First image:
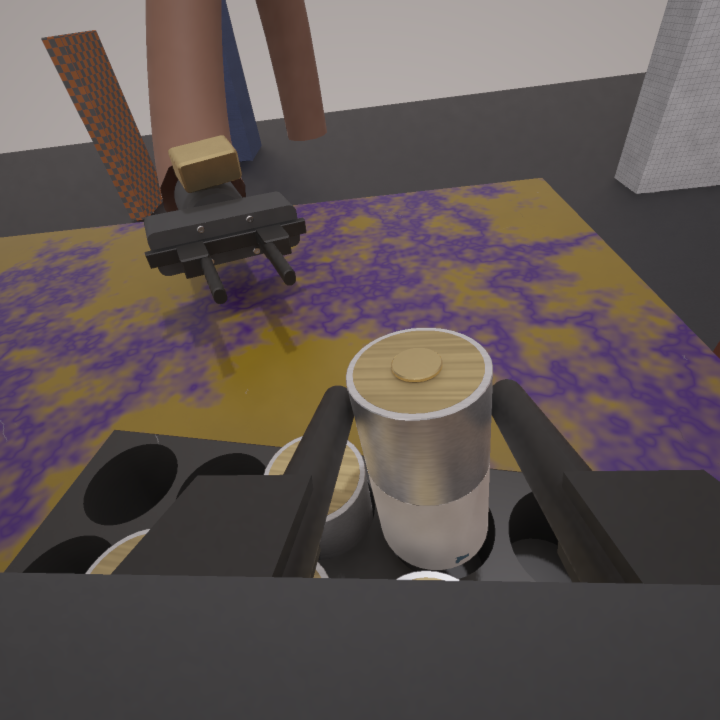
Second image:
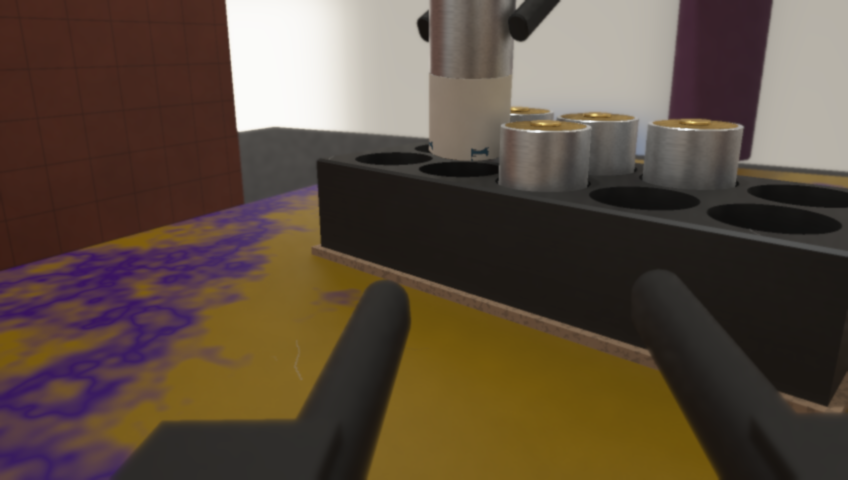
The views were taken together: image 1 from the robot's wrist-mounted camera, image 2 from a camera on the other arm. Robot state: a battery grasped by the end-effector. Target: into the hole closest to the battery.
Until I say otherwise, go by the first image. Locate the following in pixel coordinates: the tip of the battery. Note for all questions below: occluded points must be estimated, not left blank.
(433, 517)
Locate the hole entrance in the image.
(439, 522)
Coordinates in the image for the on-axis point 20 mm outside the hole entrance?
(440, 491)
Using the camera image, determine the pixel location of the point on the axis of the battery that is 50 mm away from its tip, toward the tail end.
(420, 401)
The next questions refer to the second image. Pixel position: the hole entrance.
(461, 168)
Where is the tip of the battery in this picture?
(468, 150)
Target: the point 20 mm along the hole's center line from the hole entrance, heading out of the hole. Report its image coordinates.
(461, 120)
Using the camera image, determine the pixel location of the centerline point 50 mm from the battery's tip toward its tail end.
(471, 23)
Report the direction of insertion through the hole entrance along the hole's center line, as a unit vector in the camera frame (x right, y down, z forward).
[0.00, 0.96, 0.29]
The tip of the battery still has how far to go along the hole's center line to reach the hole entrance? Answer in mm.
7.8 mm
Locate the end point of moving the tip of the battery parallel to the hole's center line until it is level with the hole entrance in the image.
(468, 168)
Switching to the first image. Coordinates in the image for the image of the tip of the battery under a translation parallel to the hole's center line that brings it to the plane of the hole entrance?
(432, 528)
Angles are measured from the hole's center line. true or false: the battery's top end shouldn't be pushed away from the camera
true
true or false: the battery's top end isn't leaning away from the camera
false
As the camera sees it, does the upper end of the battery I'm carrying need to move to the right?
Yes
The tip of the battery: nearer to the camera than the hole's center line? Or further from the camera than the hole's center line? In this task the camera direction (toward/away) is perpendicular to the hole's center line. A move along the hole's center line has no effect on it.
Nearer
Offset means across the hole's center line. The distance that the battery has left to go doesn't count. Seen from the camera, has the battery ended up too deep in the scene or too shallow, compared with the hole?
Too shallow
